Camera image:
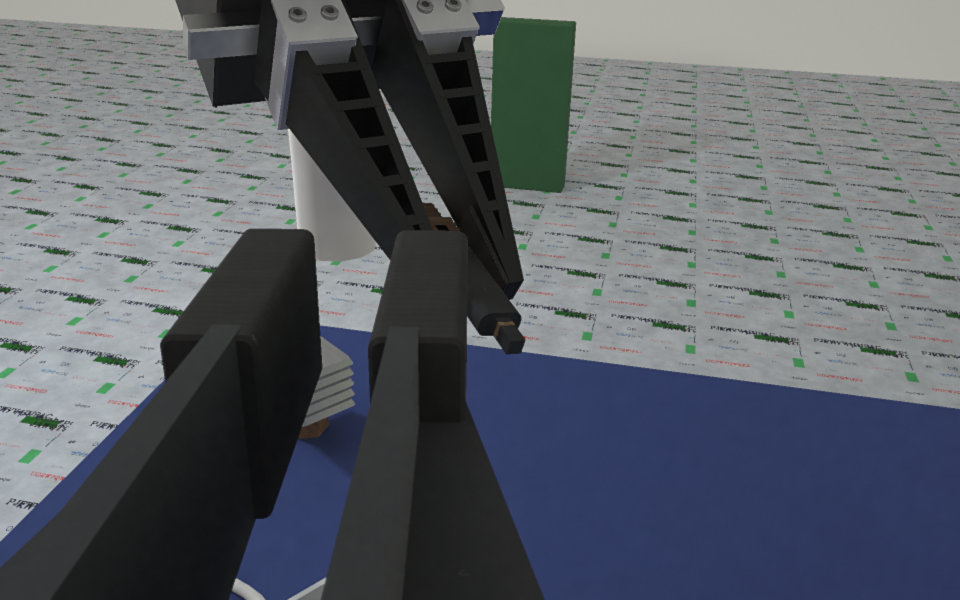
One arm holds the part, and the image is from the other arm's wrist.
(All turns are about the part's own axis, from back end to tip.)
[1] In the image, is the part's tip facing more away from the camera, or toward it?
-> Toward

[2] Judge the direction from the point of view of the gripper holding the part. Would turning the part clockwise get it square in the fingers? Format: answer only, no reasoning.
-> Yes

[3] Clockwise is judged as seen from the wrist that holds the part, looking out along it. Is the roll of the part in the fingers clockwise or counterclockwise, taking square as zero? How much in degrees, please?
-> Counterclockwise, 10°

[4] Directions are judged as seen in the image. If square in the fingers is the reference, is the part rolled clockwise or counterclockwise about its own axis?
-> Clockwise
